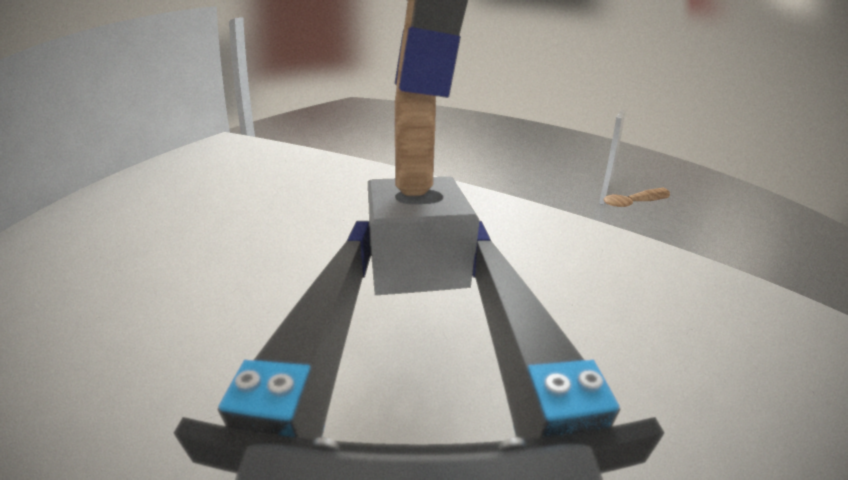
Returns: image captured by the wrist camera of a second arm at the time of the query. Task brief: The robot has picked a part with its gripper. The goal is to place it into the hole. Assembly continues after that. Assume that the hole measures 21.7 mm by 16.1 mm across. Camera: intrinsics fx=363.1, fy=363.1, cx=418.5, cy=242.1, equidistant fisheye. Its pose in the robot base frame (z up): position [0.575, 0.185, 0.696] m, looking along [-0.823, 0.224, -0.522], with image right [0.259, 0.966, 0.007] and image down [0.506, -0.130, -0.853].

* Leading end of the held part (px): (414, 192)
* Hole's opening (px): (419, 196)
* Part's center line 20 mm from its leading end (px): (414, 149)
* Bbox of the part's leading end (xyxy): [402, 189, 425, 195]
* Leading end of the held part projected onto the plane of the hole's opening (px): (414, 195)
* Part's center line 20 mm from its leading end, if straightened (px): (414, 149)
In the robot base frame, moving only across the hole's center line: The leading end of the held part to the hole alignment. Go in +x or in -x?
+x
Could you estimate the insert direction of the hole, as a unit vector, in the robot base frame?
[0.00, -0.02, -1.00]
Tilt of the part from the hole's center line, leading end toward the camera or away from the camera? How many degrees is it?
0°
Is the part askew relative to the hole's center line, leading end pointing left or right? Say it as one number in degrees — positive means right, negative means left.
0
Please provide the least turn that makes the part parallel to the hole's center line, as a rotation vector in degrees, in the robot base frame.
[0, 0, 0]
